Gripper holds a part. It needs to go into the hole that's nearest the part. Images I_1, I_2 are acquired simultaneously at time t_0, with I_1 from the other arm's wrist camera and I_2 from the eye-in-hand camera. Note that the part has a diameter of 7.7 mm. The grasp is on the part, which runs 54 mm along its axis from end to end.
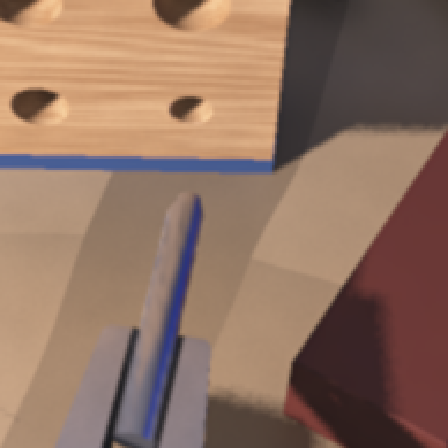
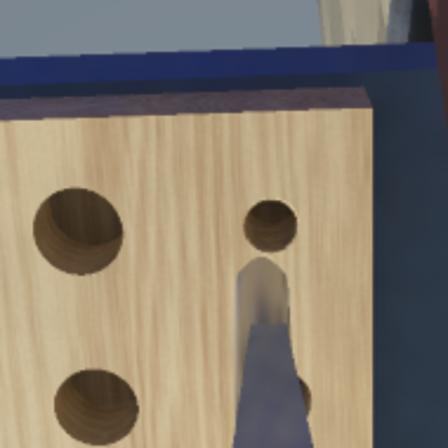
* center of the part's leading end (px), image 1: (190, 197)
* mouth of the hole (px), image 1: (190, 110)
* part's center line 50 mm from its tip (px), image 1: (138, 419)
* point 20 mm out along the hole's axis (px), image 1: (189, 185)
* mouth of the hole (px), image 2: (271, 225)
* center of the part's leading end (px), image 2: (261, 269)
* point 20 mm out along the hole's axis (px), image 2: (271, 262)
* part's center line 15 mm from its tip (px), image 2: (262, 320)
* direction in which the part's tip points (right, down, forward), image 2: [-0.02, -0.57, 0.82]
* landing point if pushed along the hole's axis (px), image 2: (261, 224)
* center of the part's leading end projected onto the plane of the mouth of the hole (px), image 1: (191, 105)
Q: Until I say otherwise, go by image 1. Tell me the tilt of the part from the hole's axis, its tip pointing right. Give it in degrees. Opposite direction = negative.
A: +9.9
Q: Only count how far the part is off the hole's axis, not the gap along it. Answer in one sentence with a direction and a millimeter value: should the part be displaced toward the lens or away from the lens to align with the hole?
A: It should be displaced 2 mm away from the lens.
